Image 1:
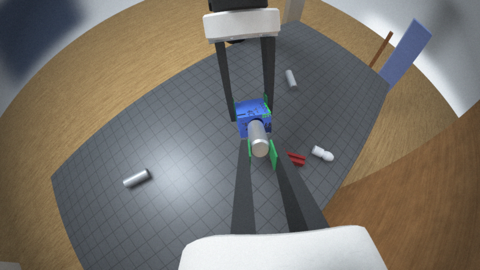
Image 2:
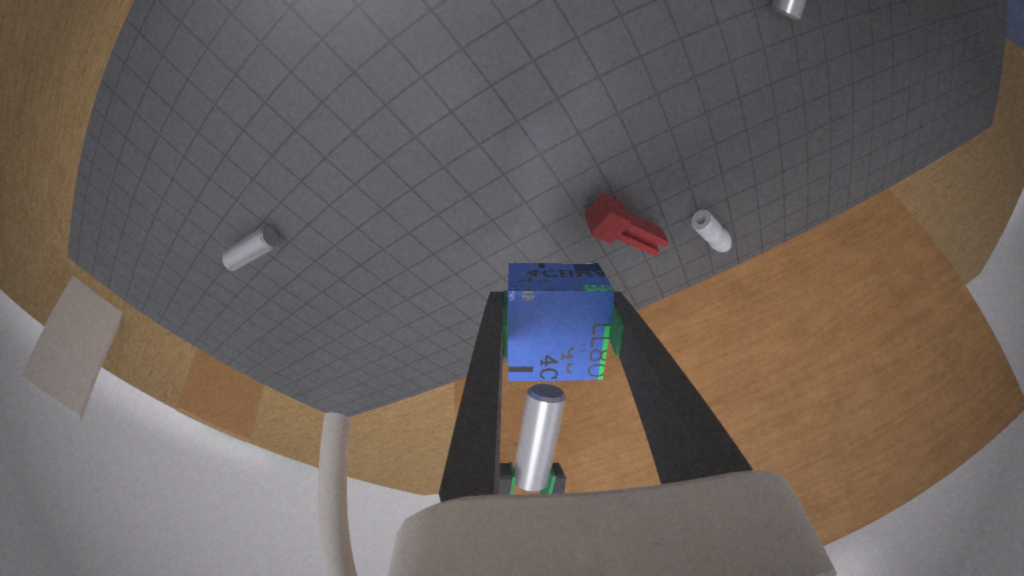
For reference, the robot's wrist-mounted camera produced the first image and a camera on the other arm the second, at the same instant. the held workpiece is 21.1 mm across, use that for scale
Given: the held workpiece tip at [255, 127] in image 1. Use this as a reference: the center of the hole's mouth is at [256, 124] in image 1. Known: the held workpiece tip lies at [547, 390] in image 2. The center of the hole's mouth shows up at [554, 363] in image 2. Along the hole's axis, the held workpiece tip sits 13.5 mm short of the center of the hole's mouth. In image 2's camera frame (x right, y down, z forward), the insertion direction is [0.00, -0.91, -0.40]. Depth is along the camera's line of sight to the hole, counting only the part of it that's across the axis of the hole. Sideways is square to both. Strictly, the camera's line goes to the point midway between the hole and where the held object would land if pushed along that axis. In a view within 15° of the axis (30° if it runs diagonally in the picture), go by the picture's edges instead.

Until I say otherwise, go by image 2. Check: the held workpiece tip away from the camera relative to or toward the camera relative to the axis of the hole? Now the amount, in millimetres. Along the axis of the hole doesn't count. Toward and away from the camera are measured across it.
6.1 mm toward

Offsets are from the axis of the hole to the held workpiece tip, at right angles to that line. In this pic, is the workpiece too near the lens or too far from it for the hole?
Too near

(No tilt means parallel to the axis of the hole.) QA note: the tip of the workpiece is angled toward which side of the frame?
Right

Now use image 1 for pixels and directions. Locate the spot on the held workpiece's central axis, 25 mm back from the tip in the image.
[257, 134]

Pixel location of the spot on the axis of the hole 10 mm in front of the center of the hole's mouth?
[257, 128]

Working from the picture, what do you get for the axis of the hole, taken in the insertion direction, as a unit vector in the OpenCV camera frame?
[-0.16, -0.59, 0.79]

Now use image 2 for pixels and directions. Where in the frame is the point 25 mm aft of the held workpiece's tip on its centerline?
[539, 431]

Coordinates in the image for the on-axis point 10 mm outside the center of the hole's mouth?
[553, 378]

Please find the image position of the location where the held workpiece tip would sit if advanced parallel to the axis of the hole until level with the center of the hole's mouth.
[548, 369]

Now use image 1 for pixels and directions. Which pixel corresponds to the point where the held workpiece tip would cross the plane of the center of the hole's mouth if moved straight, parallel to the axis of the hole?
[253, 121]

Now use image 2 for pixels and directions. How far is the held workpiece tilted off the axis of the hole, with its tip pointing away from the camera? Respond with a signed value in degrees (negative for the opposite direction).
14.9

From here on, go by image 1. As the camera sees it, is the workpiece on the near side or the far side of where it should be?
the near side

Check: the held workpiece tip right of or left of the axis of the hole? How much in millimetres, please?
2.1 mm left
